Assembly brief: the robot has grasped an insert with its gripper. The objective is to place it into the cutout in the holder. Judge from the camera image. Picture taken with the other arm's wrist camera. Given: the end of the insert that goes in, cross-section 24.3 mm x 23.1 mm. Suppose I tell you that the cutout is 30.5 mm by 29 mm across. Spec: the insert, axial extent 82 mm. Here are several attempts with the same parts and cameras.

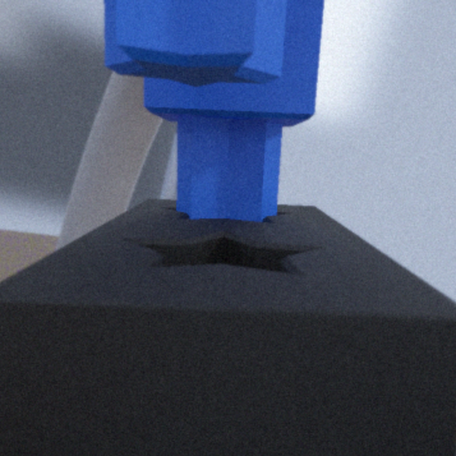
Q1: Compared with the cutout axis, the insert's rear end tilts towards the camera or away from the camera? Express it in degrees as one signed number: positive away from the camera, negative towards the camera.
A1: 1

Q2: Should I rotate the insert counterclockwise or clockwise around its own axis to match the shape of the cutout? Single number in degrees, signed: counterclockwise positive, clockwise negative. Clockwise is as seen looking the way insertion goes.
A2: -1

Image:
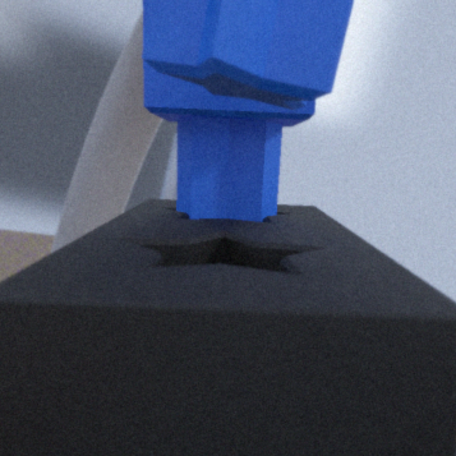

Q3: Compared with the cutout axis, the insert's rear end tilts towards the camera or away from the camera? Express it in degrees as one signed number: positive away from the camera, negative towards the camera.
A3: 1

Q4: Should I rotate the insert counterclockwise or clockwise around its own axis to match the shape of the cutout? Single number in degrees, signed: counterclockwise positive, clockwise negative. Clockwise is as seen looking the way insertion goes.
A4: -21

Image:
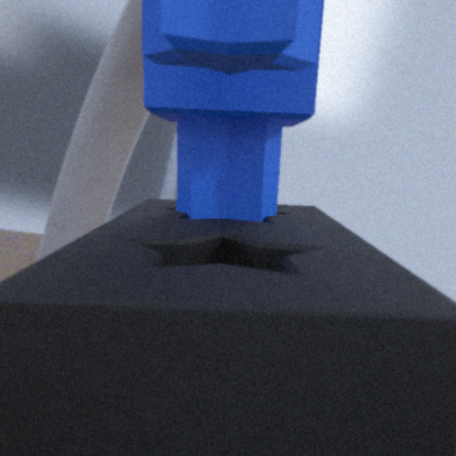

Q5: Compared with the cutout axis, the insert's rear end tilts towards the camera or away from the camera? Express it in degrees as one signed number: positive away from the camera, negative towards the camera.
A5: 0

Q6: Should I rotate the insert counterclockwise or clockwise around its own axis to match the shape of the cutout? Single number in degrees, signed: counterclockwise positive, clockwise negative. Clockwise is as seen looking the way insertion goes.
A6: 0

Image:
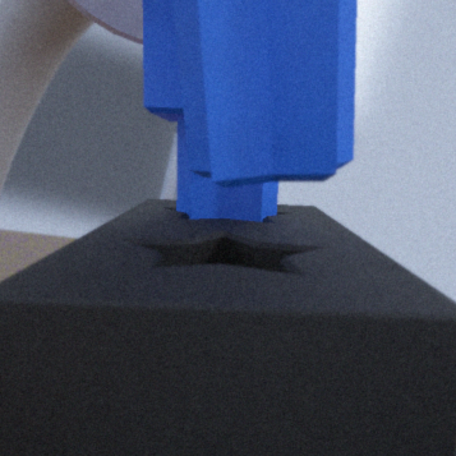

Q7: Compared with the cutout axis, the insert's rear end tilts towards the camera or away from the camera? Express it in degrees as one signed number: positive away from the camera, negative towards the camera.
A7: -5

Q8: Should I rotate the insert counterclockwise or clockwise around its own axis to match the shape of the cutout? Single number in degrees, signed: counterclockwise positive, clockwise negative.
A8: 2

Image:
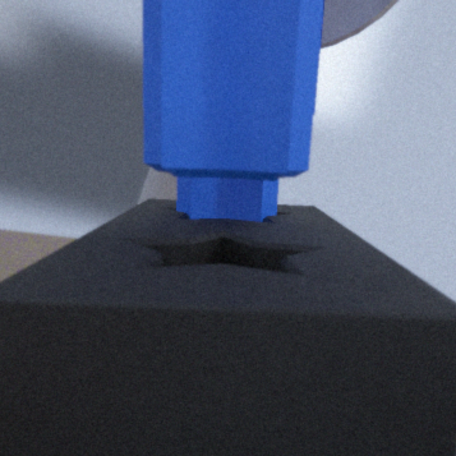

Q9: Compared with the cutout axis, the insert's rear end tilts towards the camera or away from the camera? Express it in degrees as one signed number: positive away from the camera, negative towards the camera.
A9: 0

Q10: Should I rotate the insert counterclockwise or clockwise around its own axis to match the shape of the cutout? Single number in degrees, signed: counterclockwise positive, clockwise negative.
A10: 0

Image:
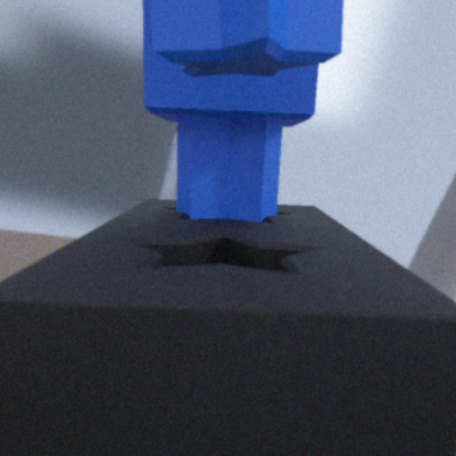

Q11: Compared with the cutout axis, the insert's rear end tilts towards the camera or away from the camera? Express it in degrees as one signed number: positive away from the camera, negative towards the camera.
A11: 0

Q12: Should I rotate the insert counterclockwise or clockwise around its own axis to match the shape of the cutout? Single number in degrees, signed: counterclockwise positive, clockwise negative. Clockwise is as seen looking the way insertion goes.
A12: 25

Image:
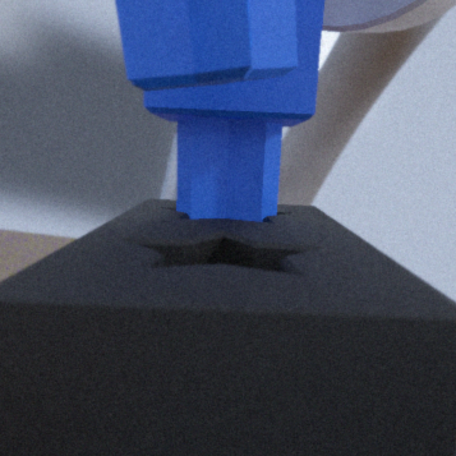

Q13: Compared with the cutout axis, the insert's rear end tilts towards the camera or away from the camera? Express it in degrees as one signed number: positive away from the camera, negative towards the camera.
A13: -5

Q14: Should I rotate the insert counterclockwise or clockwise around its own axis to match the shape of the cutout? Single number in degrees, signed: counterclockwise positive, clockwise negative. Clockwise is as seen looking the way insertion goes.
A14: 9

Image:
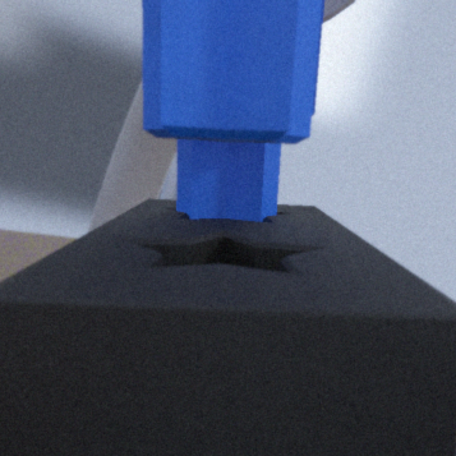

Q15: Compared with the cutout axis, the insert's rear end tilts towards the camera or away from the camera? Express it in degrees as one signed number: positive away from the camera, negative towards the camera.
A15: 0

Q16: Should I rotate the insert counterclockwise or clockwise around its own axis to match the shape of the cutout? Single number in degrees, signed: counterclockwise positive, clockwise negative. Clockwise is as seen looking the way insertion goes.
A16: 0
